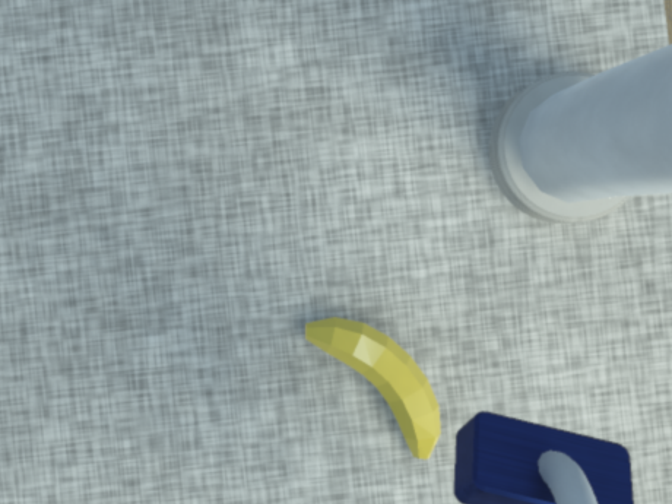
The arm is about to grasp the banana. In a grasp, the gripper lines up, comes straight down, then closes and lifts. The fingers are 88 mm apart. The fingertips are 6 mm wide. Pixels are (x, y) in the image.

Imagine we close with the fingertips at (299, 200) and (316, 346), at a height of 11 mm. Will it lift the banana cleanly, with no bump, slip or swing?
No
